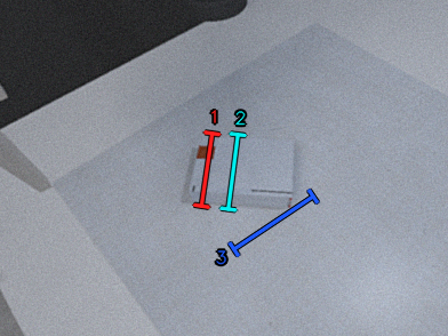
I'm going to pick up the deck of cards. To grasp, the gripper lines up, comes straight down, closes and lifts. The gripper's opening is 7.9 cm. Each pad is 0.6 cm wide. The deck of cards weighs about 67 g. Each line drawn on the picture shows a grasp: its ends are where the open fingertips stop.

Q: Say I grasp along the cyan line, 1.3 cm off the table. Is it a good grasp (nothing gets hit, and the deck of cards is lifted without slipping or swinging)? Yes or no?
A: Yes
